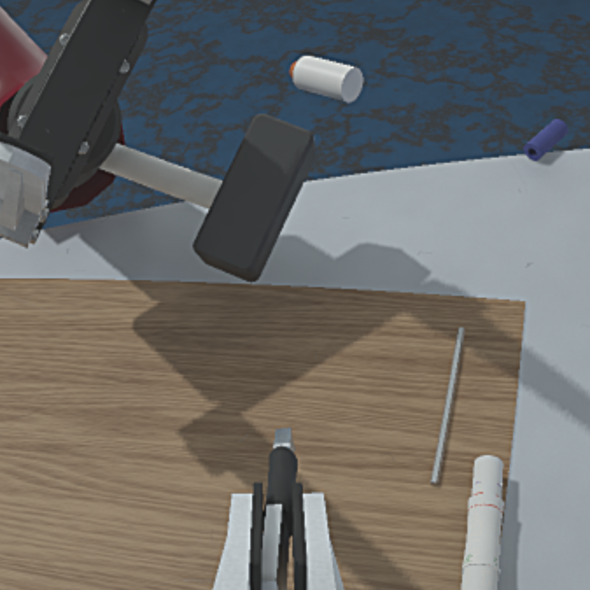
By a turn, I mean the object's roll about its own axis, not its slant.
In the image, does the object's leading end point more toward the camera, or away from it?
Away

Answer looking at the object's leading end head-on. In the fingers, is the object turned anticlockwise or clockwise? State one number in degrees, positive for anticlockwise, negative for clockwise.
-9
